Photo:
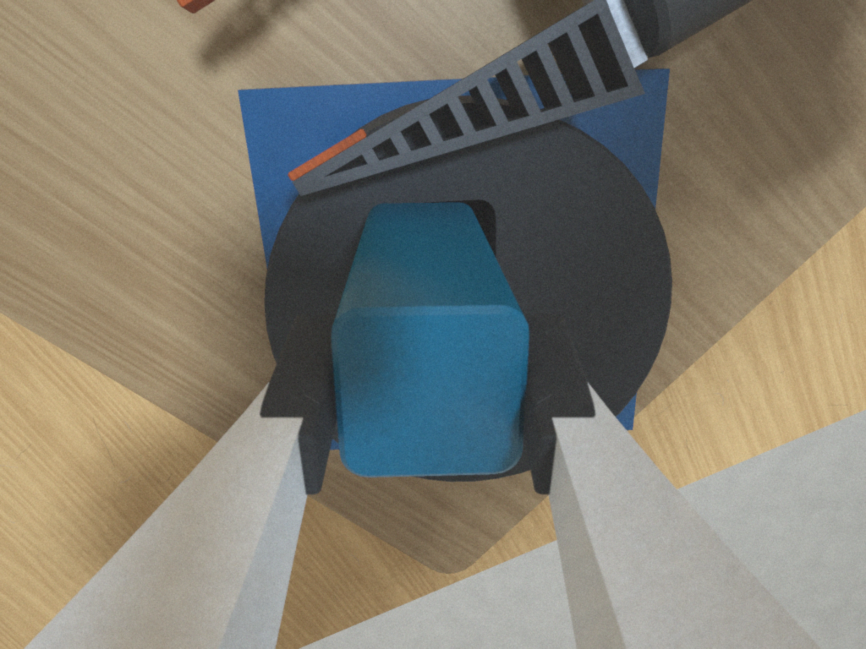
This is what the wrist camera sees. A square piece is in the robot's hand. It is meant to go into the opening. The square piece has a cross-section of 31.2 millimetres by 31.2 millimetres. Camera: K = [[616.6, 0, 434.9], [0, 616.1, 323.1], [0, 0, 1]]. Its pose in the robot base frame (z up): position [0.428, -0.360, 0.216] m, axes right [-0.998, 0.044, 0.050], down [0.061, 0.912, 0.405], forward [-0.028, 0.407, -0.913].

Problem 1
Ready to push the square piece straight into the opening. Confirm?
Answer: Not yet. Swing the square piece's tail end 3 deg away from the camera, pivoting on its tip. Turn it 2 deg counterclockwise, as seen from its tail end. Shift the square piece 6.5 mm right and 1.4 mm away from the camera. Then slide it straight in.
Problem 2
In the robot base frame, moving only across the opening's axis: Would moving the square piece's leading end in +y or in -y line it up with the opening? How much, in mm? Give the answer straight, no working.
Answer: +y, 0.7 mm
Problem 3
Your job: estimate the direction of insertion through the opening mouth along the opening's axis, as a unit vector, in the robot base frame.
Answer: [0.00, 0.00, -1.00]
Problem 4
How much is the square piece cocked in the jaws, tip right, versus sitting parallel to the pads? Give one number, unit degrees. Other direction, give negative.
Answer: -2
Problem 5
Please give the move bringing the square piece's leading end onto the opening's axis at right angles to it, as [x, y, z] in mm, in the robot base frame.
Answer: [-6.6, 0.7, 0.0]
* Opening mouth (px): (443, 253)
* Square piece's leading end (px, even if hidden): (421, 254)
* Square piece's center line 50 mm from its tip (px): (425, 312)
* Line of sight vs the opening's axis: 18 deg
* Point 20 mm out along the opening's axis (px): (448, 275)
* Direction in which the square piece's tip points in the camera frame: [-0.04, -0.36, 0.93]
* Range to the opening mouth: 18.7 cm
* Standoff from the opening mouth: 1.8 mm
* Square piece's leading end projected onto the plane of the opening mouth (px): (421, 252)
